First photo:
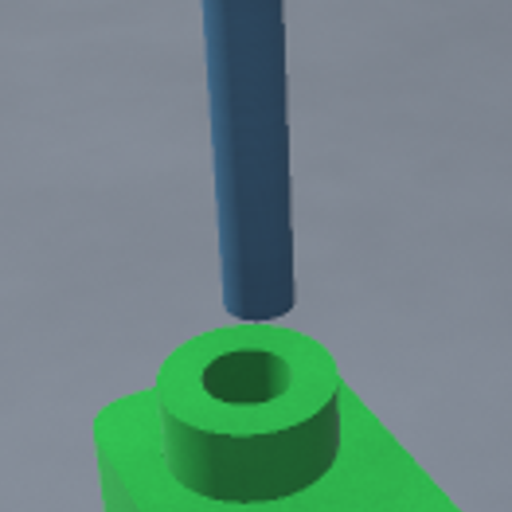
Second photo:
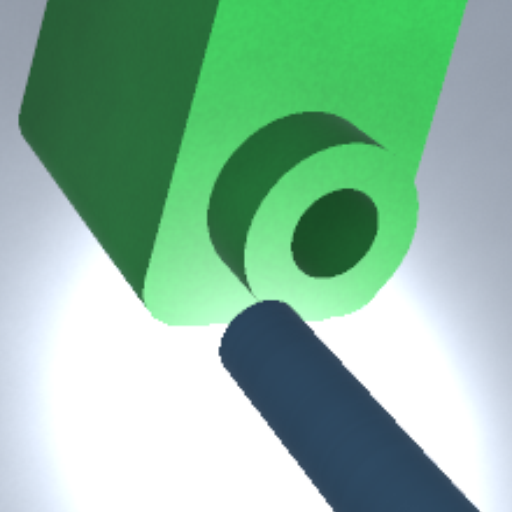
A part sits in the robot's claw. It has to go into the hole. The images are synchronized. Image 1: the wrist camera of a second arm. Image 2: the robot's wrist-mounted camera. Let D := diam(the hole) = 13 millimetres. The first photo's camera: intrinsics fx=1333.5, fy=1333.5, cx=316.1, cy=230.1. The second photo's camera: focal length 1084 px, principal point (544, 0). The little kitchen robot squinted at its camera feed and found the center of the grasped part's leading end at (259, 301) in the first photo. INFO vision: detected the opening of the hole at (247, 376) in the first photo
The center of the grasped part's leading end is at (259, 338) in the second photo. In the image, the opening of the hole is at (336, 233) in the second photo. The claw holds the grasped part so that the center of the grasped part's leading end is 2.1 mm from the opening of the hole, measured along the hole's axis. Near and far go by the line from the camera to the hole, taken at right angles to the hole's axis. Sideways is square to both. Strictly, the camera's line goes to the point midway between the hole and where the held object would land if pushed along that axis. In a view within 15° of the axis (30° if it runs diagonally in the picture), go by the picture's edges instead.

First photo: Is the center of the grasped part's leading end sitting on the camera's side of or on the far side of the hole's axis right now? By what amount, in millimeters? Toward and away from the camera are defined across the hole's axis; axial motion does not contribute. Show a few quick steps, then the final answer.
The first photo: tip at (259, 301), hole at (247, 376)
The second photo: tip at (259, 338), hole at (336, 233)
Let g be the gap along the axis, d the offset away from the first photo's camera, and s the offset to the right in the first photo
s ≈ 2.3 mm
In the first photo it looks 11.2 mm out along the axis: 0.8 g + 0.6 d = 11.2
In the second photo it looks 16.0 mm across the axis (down is positive): 0.98 d + 0.18 s = 16.0
Solving: g = 2.1 mm, d = 15.9 mm
=> far side, 15.9 mm
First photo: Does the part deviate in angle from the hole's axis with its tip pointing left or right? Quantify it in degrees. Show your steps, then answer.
Tip at (259, 301)
30 mm back along its center line: (249, 122)
If it were straight, that would be at (250, 122)
The difference has a component of 0.6 px left
At about 7.16 px/mm, that's 0.6 / 7.16 = 0.1 mm
Its rear end leans asin(0.1 / 30) = 0° that way
=> 0°
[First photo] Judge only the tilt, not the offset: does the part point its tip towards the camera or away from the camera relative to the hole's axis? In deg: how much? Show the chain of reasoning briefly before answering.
If it were straight, the part would be seen about 56° from end-on
It's seen about 56° from end-on
Its rear end leans 56 - 56 = 0°
=> 0°
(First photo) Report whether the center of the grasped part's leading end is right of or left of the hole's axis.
right
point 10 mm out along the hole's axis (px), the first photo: (244, 318)
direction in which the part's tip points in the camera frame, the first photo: [0.02, 0.86, 0.51]
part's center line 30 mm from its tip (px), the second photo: (376, 478)
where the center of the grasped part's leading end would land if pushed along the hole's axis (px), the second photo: (252, 330)
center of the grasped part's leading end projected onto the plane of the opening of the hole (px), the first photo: (259, 312)
